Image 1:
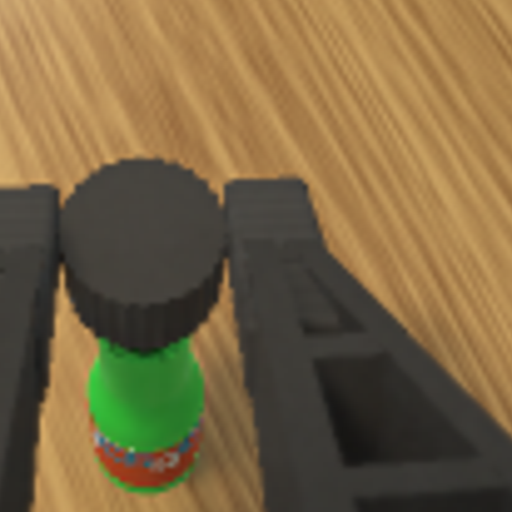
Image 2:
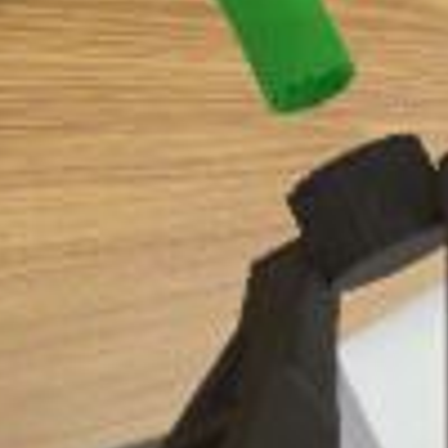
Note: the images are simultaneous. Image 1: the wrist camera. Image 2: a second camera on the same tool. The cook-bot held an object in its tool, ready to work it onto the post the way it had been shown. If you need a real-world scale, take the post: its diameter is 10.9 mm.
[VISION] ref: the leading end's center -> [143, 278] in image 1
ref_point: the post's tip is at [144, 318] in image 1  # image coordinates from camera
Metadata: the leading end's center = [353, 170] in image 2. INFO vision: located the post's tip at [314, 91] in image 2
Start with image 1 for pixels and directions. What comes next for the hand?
It's lined up and straight, so slide it straight on.

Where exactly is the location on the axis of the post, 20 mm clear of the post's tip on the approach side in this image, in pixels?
[142, 234]

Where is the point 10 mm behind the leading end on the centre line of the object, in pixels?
[142, 233]

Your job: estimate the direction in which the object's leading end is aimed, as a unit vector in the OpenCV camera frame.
[0.07, 0.55, 0.83]

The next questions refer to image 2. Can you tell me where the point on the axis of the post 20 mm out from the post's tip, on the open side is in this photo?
[391, 246]

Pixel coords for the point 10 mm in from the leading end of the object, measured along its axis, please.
[392, 250]

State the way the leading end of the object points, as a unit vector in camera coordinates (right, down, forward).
[-0.42, -0.86, 0.30]

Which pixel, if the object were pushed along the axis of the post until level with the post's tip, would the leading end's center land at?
[313, 91]

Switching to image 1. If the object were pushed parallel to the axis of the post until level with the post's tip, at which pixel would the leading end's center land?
[144, 319]
